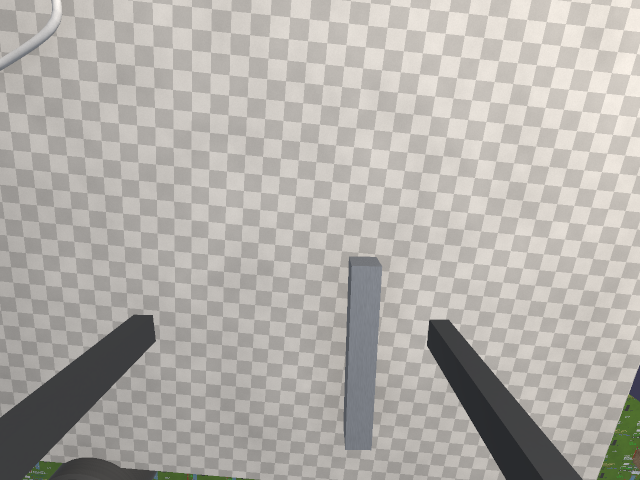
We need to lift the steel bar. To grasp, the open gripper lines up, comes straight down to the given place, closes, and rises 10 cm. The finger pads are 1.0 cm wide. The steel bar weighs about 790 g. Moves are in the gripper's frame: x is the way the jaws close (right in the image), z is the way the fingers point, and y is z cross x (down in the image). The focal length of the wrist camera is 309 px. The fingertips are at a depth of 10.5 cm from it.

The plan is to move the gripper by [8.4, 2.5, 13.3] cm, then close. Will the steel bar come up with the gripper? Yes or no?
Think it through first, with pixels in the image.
Open fingertips: [356, 272] and [475, 274]
Their height above the table: 2.0 cm
Way in: a finger hits the steel bar at [356, 269].
Answer: No
